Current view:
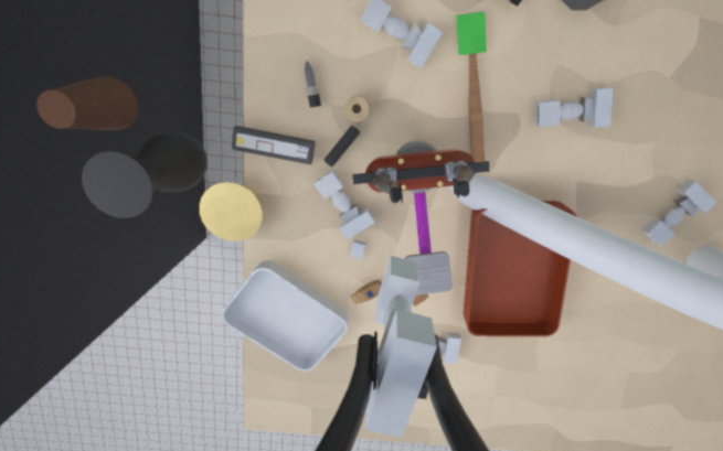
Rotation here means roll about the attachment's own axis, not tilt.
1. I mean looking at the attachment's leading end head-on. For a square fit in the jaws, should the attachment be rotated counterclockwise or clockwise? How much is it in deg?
clockwise, 18°
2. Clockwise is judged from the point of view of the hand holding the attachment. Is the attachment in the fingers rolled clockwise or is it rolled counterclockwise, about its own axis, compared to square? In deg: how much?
clockwise, 18°
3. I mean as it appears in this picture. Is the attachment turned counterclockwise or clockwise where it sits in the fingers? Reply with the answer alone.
clockwise
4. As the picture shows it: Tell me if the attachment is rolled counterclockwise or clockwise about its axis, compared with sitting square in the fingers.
clockwise
